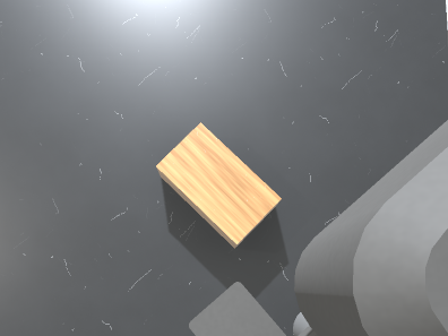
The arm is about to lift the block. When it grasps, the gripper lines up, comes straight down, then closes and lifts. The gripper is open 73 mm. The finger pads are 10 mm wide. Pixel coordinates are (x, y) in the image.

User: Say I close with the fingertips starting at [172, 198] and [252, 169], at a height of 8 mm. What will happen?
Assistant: It's held firmly, and lifts cleanly.
